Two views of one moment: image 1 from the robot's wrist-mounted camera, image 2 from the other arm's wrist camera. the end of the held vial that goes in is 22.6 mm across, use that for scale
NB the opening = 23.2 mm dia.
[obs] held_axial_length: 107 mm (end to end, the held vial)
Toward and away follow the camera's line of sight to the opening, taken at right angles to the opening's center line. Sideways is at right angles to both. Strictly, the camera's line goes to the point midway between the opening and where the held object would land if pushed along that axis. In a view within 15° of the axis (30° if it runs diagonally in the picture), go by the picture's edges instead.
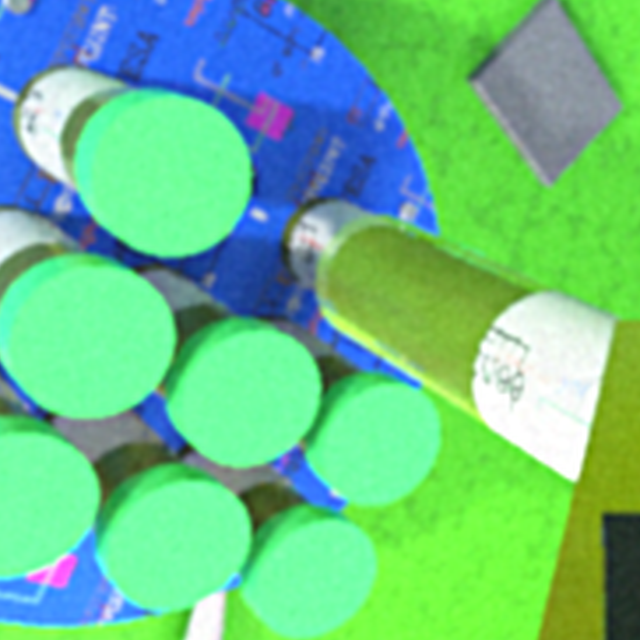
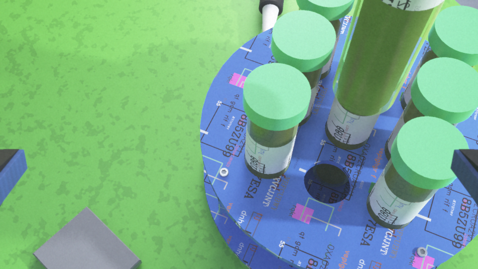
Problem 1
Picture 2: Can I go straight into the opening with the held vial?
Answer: Yes. It's lined up and straight, so push it straight in.

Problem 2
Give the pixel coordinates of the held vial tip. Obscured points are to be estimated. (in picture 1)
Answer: (372, 275)

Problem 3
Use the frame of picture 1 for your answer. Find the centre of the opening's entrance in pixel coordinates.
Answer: (209, 187)

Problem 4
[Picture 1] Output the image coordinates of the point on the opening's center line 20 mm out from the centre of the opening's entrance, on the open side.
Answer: (244, 206)

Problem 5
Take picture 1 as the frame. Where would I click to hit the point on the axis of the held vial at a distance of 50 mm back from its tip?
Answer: (528, 360)

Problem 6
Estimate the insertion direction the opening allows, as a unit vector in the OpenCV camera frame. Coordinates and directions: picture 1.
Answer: [-0.61, -0.34, 0.71]

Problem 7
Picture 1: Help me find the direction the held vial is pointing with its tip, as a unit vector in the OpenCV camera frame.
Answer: [-0.61, -0.34, 0.71]

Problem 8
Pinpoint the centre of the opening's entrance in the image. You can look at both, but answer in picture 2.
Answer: (327, 181)

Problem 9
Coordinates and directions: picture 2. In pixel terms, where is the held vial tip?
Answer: (363, 90)

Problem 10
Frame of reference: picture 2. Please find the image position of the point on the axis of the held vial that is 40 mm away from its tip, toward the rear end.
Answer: (394, 12)

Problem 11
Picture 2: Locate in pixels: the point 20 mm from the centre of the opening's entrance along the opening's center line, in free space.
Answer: (335, 163)

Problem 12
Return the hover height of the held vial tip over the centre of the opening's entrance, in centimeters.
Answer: 7.84 cm

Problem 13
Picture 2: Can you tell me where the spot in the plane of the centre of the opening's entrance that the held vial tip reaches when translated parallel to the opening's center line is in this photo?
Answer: (327, 181)

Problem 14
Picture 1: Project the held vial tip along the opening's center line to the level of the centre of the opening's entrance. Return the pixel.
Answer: (209, 187)
